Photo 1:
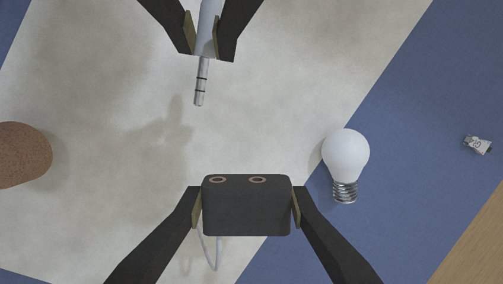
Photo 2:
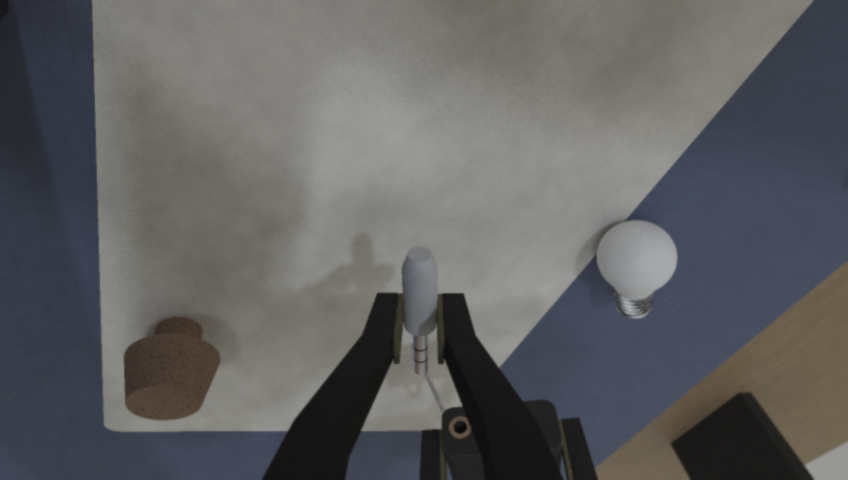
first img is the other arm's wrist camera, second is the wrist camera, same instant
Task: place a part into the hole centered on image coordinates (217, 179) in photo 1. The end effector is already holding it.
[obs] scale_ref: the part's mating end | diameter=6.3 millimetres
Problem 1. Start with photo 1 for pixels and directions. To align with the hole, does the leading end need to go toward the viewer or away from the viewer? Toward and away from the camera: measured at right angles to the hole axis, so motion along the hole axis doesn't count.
toward

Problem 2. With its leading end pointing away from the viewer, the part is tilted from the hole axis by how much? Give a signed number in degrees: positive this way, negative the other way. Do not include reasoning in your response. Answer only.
-1
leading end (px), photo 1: (197, 106)
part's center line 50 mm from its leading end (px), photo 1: (209, 22)
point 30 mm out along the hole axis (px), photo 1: (216, 134)
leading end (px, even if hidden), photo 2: (420, 370)
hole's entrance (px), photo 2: (460, 427)
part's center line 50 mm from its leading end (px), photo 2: (419, 286)
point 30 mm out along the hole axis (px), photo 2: (452, 394)
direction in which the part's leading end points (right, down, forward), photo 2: [0.00, 0.78, 0.62]
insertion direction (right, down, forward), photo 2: [0.17, 0.74, 0.65]
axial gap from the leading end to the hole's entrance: 0.0474 m
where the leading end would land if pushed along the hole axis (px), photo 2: (437, 423)
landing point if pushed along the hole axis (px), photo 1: (200, 178)
